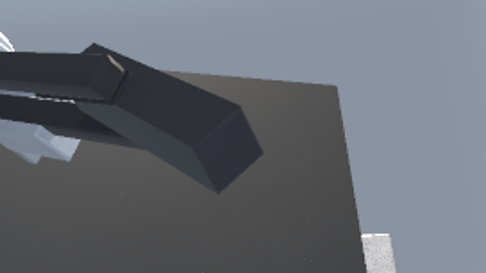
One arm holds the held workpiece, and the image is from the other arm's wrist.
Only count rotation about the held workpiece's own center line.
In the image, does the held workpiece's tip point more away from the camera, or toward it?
toward
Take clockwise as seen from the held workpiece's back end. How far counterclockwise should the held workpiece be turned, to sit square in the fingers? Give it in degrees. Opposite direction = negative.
-17
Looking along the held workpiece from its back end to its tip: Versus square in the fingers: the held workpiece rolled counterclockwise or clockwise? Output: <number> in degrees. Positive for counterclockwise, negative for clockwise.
17
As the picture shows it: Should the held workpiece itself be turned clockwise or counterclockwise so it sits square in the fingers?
counterclockwise
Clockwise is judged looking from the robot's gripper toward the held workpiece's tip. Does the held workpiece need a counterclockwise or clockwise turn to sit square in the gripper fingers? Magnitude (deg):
17° clockwise
